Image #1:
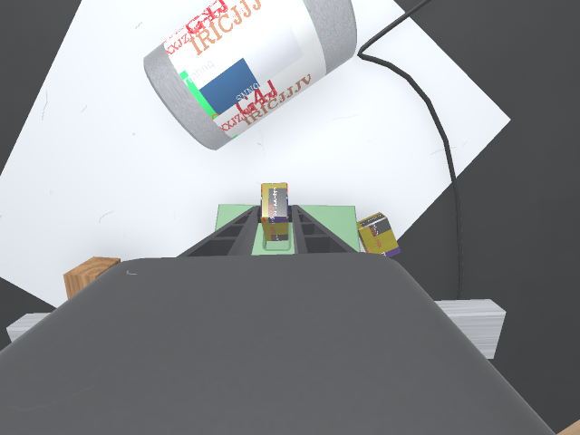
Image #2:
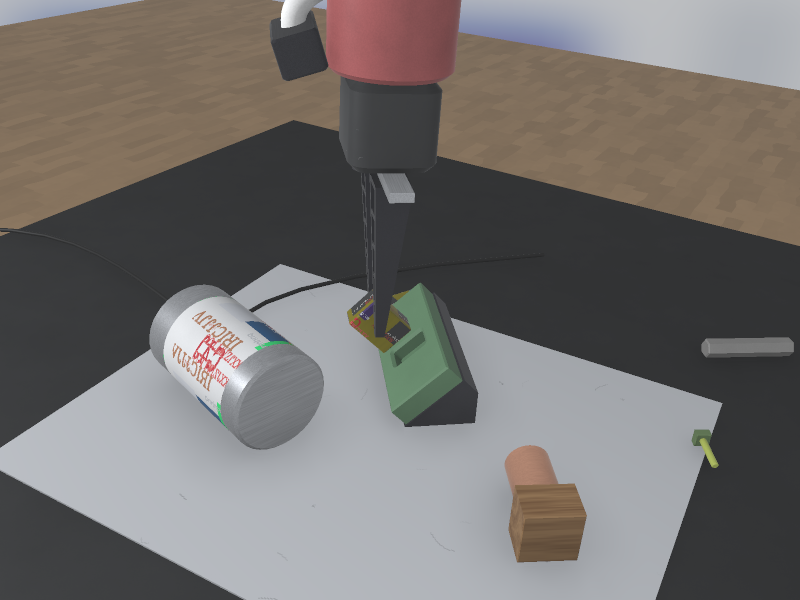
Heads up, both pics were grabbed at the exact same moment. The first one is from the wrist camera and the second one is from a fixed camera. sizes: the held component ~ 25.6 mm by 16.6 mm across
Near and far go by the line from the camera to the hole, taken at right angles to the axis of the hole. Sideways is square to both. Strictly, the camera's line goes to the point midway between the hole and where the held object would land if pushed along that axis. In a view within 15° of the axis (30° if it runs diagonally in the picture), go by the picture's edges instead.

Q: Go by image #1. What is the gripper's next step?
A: It's lined up and straight, so push it straight in.

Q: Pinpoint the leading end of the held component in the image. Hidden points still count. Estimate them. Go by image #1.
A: (276, 225)

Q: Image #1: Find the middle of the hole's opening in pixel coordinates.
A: (277, 232)

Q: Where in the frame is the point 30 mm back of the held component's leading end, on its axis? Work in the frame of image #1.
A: (274, 203)

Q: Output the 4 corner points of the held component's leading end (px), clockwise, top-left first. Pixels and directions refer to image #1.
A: (266, 211), (286, 210), (287, 239), (266, 240)

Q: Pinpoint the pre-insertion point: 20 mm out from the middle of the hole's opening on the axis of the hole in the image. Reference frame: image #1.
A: (276, 220)

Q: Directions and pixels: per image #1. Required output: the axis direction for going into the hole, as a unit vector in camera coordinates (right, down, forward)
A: [-0.01, 0.45, 0.89]

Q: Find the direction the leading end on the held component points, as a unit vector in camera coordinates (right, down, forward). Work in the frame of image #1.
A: [0.00, 0.47, 0.88]

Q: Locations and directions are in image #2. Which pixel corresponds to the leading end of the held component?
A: (396, 336)

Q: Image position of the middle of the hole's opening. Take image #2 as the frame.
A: (408, 347)

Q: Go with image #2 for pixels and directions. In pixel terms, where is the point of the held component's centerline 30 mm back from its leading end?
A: (366, 310)

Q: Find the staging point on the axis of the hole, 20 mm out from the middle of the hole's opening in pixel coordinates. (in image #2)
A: (389, 330)

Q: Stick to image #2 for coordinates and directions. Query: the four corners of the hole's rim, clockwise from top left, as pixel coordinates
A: (391, 351), (420, 328), (424, 342), (395, 366)

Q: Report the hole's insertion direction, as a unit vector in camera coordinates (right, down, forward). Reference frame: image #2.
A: [0.65, 0.61, 0.46]

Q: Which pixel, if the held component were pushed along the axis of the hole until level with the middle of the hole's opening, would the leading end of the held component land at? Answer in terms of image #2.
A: (408, 347)

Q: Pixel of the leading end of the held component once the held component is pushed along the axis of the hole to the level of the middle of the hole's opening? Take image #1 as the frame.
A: (277, 232)
